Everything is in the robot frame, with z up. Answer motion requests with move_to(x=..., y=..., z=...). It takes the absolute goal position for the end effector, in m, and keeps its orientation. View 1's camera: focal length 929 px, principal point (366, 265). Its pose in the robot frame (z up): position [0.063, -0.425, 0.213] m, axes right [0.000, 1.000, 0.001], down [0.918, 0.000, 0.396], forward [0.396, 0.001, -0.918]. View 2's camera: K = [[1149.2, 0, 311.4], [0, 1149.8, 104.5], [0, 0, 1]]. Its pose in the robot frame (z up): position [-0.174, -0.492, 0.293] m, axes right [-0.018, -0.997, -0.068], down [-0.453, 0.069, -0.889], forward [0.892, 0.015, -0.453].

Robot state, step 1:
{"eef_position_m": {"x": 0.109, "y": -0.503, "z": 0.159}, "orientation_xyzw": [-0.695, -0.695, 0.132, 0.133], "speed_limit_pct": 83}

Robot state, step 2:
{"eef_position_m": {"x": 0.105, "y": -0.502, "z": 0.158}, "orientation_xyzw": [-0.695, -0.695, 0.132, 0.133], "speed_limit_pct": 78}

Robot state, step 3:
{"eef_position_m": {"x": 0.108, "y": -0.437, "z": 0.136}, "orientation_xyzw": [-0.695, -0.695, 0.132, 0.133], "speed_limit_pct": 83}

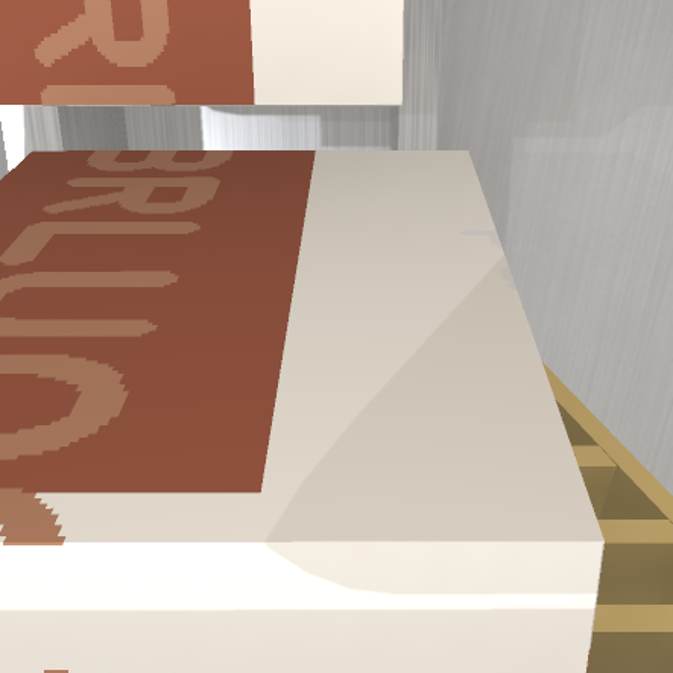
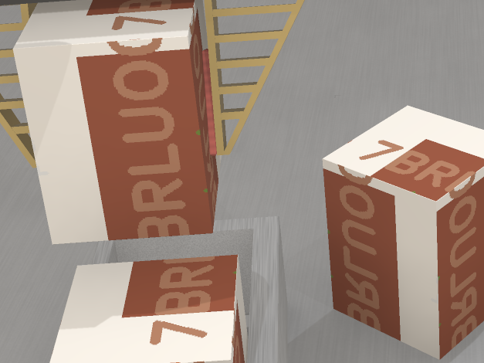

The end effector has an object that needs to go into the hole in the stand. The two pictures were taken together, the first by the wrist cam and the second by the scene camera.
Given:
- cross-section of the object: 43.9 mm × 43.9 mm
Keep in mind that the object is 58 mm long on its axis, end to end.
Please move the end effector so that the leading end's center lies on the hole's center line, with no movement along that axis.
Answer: move_to(x=0.111, y=-0.444, z=0.136)

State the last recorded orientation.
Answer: [-0.695, -0.695, 0.132, 0.133]

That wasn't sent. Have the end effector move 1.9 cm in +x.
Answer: move_to(x=0.127, y=-0.437, z=0.136)
